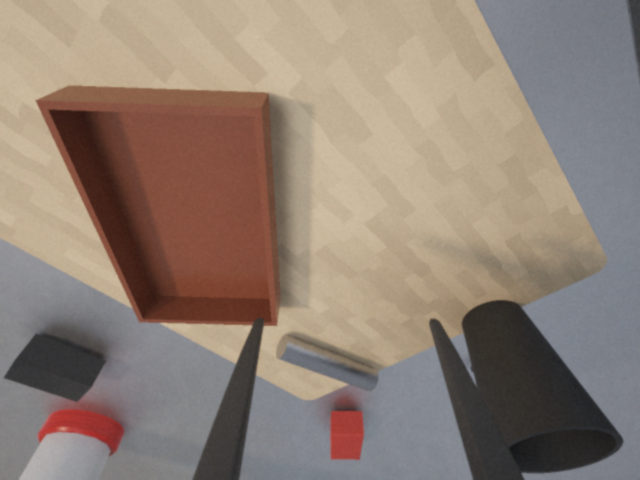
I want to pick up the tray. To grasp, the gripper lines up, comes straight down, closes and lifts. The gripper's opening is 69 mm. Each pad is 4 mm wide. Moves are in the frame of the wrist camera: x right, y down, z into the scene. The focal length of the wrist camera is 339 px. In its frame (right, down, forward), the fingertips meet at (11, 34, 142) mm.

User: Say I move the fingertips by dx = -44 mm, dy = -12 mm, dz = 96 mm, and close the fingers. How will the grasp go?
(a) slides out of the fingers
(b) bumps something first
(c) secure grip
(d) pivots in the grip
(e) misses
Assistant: c

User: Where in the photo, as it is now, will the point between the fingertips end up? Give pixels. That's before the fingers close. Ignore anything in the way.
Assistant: (273, 271)

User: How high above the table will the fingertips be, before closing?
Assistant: 14 mm

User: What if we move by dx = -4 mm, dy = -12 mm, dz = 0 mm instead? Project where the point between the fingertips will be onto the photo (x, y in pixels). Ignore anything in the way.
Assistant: (337, 292)

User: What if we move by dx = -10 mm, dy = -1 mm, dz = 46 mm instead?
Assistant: (321, 299)
